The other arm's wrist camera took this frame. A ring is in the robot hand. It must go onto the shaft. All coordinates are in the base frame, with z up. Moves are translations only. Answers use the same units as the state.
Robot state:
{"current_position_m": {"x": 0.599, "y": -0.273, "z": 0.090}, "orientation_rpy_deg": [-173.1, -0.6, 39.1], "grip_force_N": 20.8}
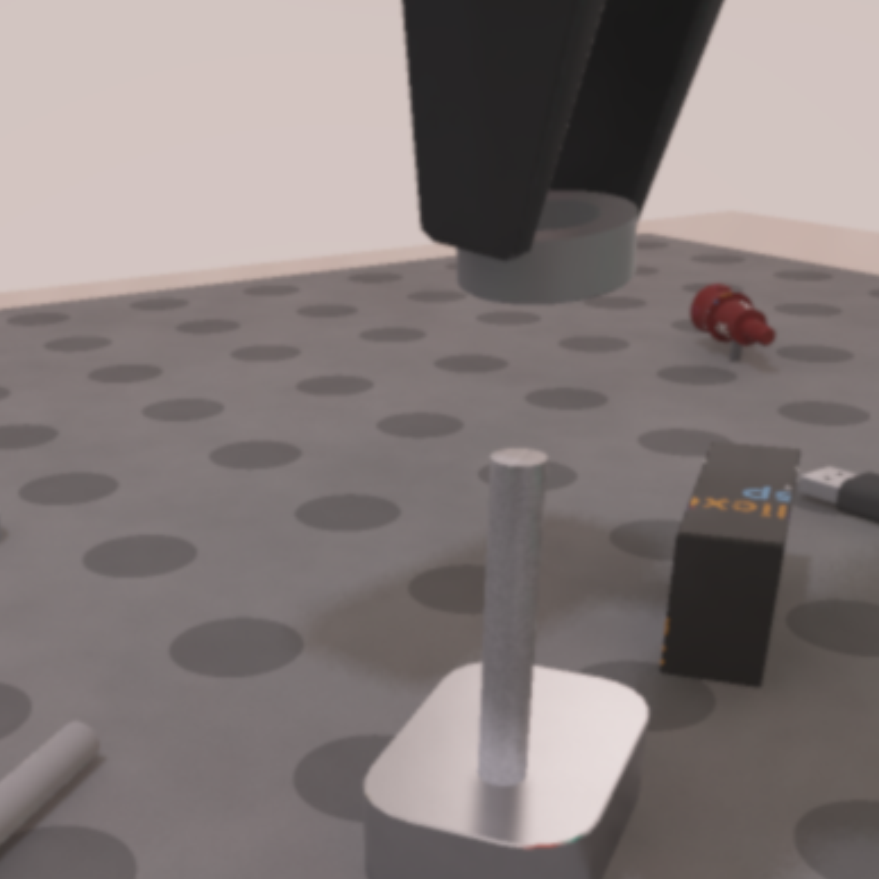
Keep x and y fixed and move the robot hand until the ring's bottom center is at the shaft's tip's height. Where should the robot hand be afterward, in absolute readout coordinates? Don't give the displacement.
{"x": 0.599, "y": -0.273, "z": 0.069}
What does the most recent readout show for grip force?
20.8 N
